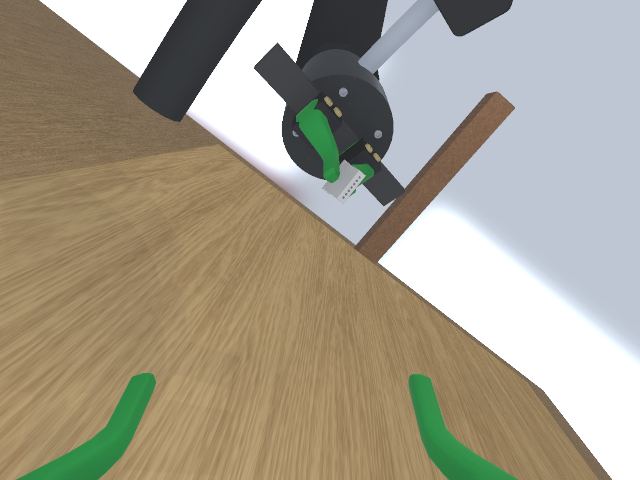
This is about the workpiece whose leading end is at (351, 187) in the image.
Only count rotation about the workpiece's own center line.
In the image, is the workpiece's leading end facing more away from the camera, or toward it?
Toward

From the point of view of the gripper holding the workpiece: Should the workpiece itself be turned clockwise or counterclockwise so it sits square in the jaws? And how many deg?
5° counterclockwise
